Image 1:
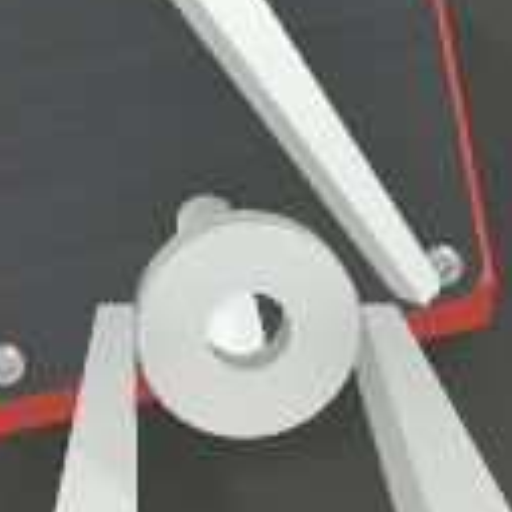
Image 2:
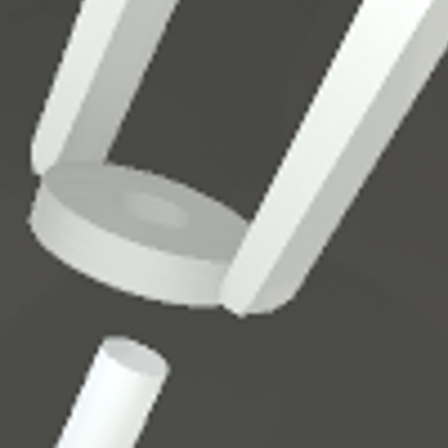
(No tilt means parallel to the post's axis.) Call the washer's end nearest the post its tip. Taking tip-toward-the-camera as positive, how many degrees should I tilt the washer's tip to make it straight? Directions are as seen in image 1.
2 degrees
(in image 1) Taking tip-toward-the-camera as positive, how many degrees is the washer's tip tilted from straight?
-2 degrees
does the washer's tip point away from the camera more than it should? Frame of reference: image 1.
yes
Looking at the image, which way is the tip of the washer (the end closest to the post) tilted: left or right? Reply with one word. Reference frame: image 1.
left
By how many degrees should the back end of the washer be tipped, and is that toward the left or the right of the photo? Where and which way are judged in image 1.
4°, toward the left.
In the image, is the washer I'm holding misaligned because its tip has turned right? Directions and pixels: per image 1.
No
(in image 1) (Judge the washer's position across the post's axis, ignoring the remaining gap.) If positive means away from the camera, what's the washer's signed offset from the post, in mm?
-7.8 mm
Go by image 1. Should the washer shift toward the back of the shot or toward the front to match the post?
Toward the back
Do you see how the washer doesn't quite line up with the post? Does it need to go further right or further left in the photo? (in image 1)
It needs to go further left.
